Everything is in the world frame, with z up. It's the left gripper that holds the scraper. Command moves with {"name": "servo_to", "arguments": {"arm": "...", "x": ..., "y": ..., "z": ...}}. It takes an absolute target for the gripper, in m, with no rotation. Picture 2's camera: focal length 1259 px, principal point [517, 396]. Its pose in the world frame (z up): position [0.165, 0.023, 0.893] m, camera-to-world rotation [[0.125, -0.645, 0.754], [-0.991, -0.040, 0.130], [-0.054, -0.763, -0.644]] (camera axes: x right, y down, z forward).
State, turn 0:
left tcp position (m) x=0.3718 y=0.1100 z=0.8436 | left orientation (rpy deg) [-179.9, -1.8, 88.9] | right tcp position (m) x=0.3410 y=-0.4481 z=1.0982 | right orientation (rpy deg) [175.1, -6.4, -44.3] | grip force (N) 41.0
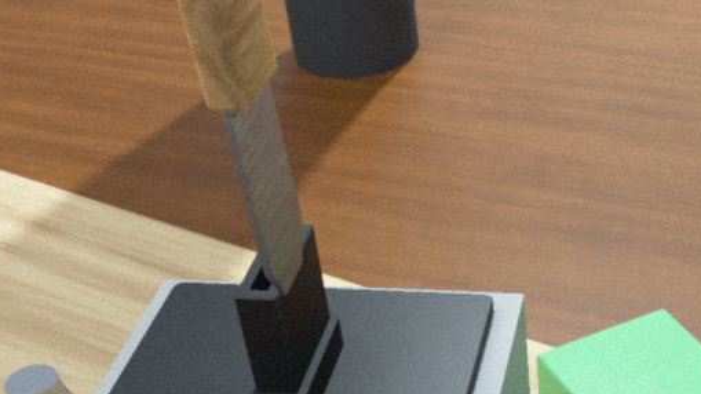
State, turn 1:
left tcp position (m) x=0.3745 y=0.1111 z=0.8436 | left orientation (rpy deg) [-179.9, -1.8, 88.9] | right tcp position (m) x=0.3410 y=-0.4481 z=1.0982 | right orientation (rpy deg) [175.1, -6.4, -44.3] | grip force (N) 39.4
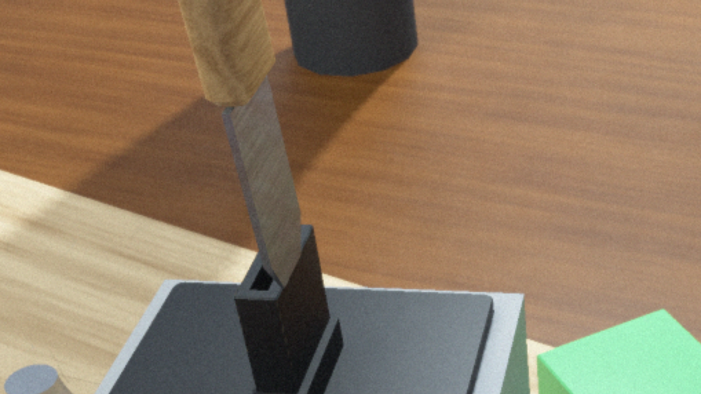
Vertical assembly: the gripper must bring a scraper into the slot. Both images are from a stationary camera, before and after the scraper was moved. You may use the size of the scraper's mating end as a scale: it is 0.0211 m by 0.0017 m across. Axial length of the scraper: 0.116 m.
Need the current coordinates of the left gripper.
x=0.3745 y=0.1111 z=0.8436
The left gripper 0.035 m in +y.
{"name": "servo_to", "arguments": {"arm": "left", "x": 0.3745, "y": 0.1461, "z": 0.8436}}
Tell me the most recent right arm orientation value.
[175.1, -6.4, -44.3]
